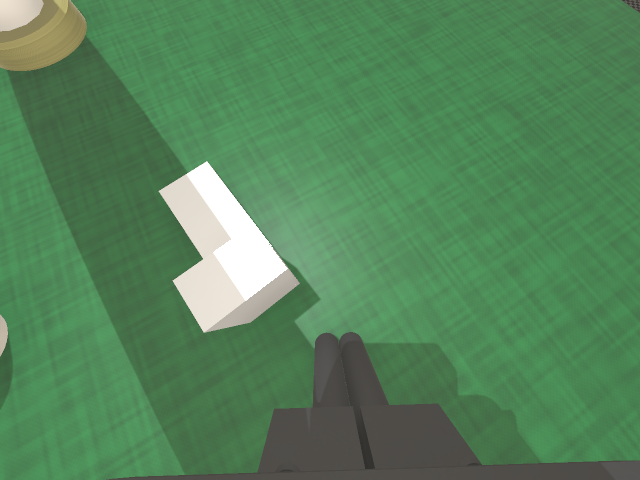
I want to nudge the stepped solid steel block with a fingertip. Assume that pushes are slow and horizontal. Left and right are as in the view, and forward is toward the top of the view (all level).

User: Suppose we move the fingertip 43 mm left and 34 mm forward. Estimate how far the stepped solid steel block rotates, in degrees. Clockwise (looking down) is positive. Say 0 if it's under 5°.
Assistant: 0

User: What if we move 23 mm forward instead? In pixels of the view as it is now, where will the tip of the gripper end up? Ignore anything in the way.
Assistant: [337, 302]

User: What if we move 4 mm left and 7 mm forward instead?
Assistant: [330, 330]

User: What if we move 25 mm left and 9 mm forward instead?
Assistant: [297, 326]

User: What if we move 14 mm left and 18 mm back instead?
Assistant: [314, 377]

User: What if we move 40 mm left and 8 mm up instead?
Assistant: [267, 345]
